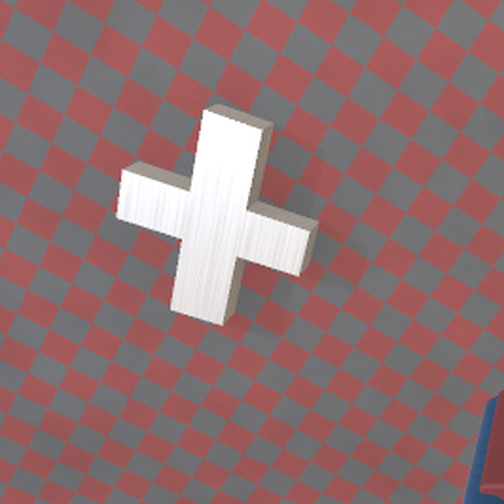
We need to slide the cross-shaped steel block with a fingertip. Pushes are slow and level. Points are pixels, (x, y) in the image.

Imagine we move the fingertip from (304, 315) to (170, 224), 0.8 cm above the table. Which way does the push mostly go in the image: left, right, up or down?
left

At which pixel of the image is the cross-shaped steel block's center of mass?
(220, 219)

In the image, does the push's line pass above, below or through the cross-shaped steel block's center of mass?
Below it

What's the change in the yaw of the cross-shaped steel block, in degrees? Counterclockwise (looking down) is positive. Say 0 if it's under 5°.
-33
